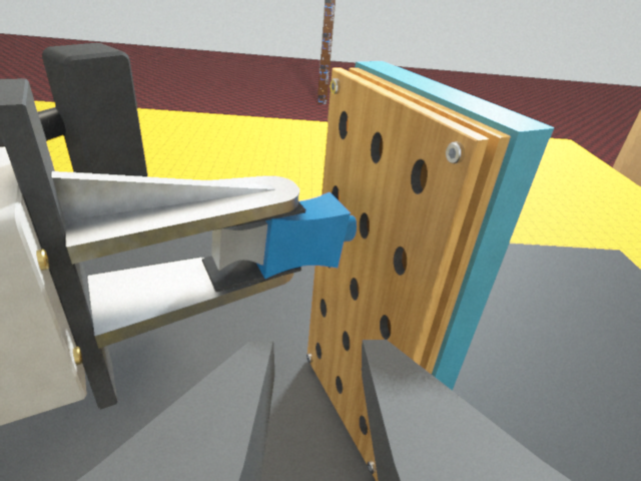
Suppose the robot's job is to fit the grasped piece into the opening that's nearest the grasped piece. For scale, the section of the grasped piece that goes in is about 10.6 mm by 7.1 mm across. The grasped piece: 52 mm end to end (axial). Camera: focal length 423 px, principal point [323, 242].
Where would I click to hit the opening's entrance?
[364, 225]

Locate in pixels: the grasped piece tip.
[351, 228]

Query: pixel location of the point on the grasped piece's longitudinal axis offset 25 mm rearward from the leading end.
[291, 234]

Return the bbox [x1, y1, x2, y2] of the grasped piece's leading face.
[346, 216, 356, 240]

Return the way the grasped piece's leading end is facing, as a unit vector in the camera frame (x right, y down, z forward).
[0.89, -0.10, 0.45]

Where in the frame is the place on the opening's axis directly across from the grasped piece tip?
[349, 228]

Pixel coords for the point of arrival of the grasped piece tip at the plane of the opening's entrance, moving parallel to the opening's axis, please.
[366, 225]

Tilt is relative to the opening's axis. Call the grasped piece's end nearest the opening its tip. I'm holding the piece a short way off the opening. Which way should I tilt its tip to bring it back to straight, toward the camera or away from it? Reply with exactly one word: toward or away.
toward

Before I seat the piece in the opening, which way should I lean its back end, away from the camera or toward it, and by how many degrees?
Away from the camera, by 3 degrees.

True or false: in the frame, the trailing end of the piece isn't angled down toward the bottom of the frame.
True

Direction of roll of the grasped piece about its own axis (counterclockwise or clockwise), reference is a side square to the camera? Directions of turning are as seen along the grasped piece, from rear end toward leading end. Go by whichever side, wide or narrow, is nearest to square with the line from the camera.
clockwise

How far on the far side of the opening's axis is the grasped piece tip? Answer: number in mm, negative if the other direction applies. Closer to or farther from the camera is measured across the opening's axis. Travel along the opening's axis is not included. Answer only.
-1.5
